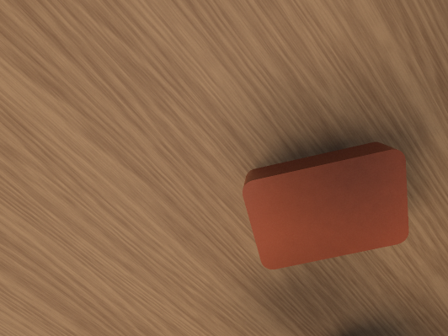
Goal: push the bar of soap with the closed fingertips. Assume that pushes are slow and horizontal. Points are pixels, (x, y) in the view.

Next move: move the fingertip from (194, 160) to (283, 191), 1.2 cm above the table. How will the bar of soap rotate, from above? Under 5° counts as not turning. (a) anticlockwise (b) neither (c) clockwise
b
